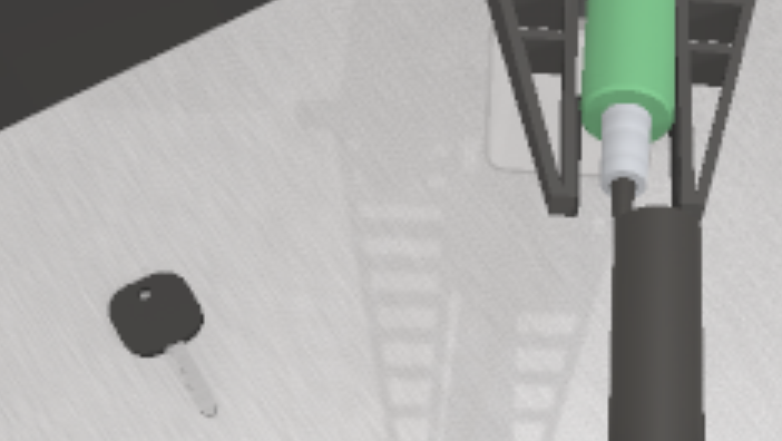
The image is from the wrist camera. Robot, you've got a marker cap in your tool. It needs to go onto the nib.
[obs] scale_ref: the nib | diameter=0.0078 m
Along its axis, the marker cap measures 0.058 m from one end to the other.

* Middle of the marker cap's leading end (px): (657, 226)
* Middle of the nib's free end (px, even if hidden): (621, 231)
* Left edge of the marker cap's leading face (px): (613, 225)
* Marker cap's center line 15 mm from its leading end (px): (656, 332)
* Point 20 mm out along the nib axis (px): (615, 349)
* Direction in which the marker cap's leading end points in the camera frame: [0.01, -0.91, 0.41]
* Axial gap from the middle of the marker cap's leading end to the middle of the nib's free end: 13 mm
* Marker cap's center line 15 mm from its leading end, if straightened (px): (654, 325)
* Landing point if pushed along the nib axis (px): (659, 149)

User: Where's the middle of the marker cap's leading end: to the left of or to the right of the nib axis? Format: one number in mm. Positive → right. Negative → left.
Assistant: 5

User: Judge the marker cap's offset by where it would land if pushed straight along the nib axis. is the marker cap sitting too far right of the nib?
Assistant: yes

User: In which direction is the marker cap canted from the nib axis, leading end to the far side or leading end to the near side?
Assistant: Near side

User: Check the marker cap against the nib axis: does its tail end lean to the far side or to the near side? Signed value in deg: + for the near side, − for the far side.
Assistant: -7

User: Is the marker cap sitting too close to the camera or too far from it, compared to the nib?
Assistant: Too close

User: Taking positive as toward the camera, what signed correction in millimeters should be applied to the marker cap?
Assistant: -19 mm
